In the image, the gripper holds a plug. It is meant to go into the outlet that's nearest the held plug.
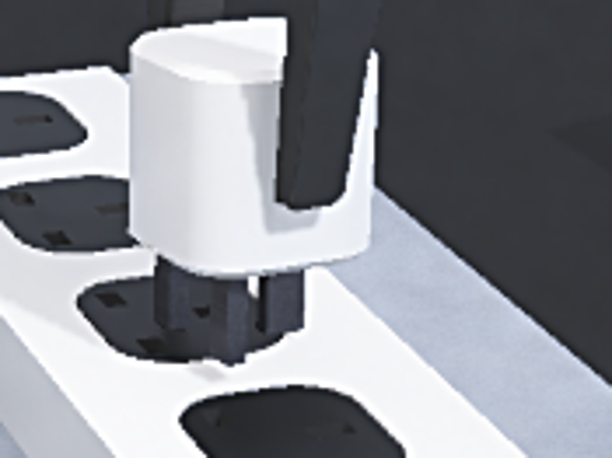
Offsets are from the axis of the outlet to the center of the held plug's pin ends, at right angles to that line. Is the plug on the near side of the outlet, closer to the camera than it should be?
Yes
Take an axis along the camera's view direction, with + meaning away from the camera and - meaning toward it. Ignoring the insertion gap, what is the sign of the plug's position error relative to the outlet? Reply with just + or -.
-
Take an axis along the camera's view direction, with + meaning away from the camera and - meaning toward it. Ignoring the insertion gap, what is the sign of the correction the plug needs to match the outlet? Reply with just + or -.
+
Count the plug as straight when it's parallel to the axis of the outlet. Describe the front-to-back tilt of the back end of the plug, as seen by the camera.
Leaning away from the camera
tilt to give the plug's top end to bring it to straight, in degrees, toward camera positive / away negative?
+6°
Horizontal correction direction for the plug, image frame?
left
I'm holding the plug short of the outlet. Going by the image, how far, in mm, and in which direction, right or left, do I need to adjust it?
12.3 mm, left
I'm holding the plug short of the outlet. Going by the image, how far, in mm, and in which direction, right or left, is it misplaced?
12.3 mm, right
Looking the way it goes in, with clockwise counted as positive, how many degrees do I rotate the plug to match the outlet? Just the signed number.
+6
